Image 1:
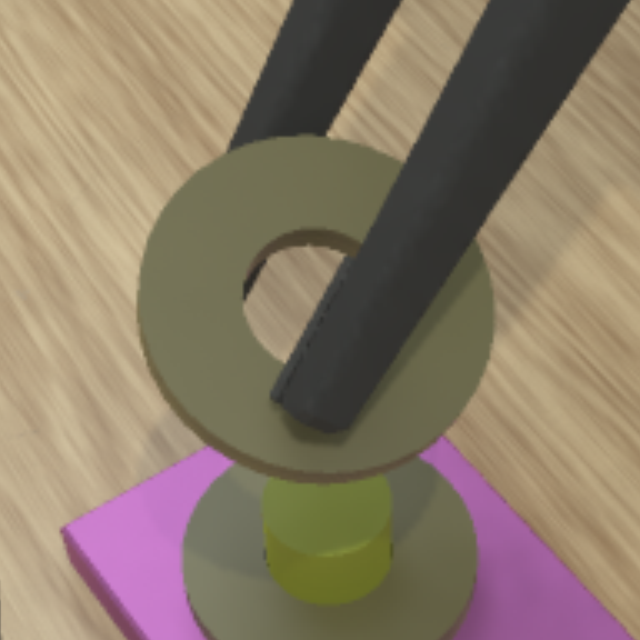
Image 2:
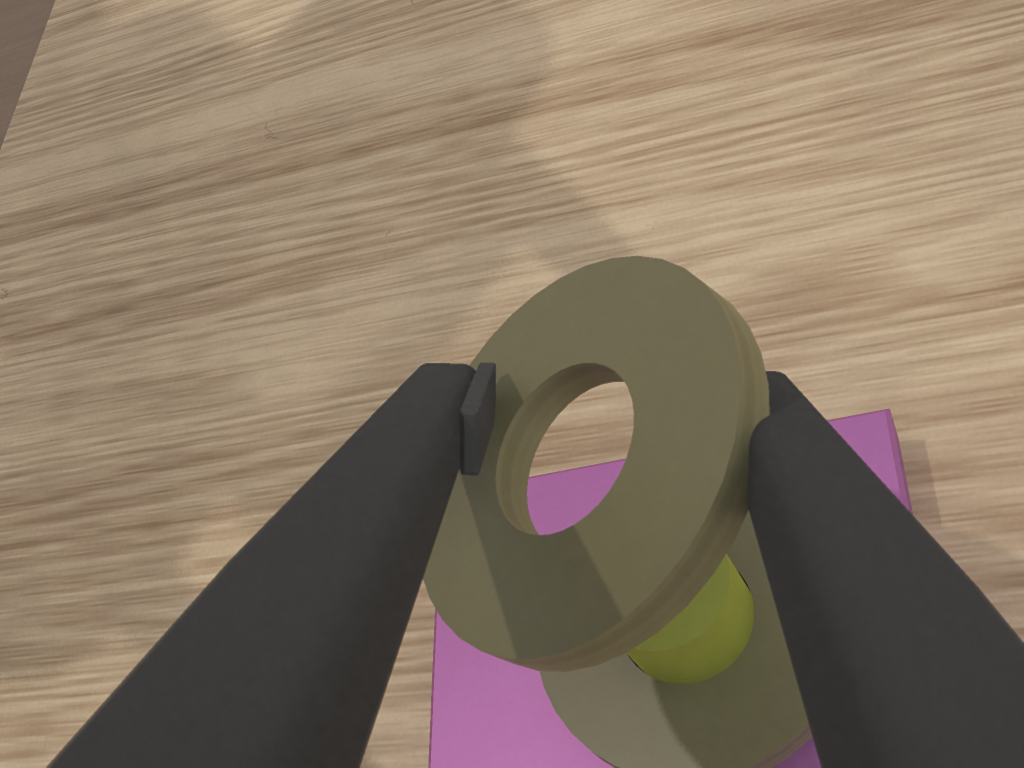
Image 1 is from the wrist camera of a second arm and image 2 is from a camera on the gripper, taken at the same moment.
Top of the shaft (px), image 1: [326, 501]
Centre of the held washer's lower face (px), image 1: [313, 316]
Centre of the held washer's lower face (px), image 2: [593, 464]
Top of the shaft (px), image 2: [658, 581]
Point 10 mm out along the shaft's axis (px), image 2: [636, 552]
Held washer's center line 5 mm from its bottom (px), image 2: [562, 447]
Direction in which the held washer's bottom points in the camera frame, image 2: [0.69, 0.41, 0.60]
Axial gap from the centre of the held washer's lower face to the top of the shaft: 36.8 mm
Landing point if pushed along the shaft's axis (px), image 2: [683, 588]
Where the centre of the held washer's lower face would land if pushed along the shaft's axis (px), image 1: [322, 481]
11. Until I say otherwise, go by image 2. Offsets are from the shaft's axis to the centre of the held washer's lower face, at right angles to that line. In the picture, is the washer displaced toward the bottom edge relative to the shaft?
Yes
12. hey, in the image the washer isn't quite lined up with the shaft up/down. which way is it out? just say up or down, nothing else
down
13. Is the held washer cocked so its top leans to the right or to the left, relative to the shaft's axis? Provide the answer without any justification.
Left
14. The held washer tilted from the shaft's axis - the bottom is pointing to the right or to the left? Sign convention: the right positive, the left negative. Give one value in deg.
22
